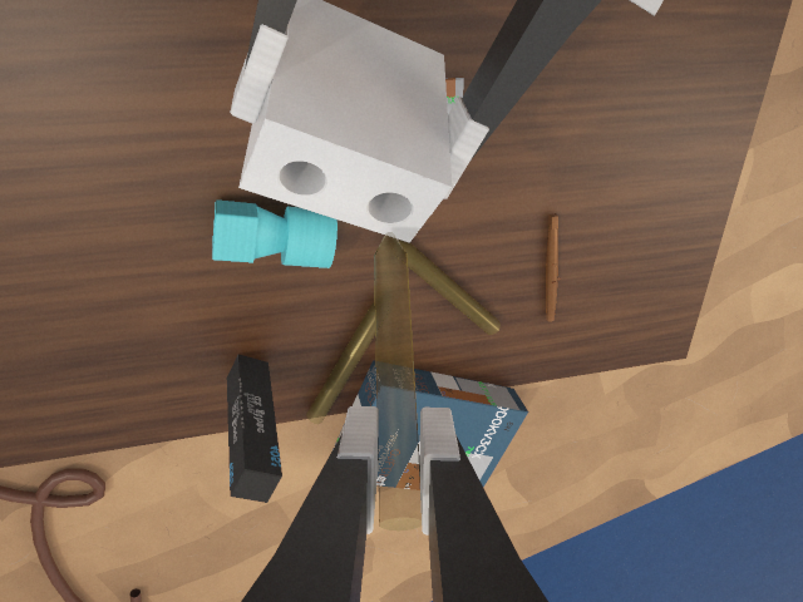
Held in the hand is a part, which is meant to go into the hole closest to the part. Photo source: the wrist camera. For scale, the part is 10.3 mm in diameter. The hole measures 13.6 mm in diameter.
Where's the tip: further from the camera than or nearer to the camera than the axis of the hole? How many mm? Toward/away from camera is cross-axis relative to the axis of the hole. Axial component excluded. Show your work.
Tip at (389, 234), hole at (389, 209)
Gap along the axis ≈ 3.6 mm
Pushed straight in, it lands at (389, 226)
Its miss has a component of 16.7 px further from the camera
Scale that way ≈ 2.18 px/mm
Offset = 16.7 / 2.18 = 7.7 mm
Answer: further, 7.7 mm
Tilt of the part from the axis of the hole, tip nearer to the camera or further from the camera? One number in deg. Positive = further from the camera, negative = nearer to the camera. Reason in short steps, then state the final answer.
Tip at (389, 234)
50 mm back along its center line: (395, 373)
If it were straight, that would be at (387, 374)
The difference has a component of 1.0 px nearer to the camera
At about 1.79 px/mm, that's 1.0 / 1.79 = 0.6 mm
Its tail end leans asin(0.6 / 50) = 1° that way, so its tip points further from the camera
Answer: 1
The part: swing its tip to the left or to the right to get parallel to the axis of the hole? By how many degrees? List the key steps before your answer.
Tip at (389, 234)
50 mm back along its center line: (395, 373)
If it were straight, that would be at (387, 374)
The difference has a component of 8.0 px to the right
At about 3.7 px/mm, that's 8.0 / 3.7 = 2.2 mm
Its tail end leans asin(2.2 / 50) = 3° that way, so its tip points to the left
Answer: right, 3°
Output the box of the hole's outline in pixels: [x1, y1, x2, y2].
[368, 193, 411, 224]
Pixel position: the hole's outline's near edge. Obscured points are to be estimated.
(390, 193)
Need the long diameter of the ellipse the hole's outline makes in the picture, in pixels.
44 px
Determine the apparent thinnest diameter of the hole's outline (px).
30 px
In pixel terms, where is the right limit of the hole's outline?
(411, 209)
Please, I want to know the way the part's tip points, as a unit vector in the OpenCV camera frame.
[-0.04, -0.81, 0.59]
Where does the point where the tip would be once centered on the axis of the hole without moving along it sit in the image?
(389, 218)
